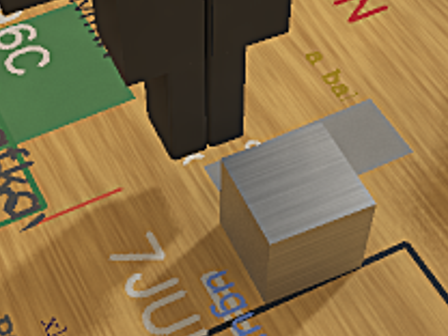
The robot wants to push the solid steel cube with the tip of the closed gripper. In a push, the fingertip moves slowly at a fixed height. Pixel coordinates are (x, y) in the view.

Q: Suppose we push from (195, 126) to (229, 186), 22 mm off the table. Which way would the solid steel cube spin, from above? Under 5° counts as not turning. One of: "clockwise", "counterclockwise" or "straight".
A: counterclockwise
